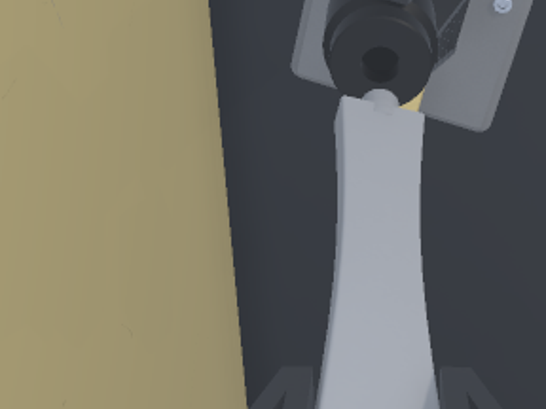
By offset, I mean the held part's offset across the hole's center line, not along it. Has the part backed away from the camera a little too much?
No

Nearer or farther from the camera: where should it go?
farther
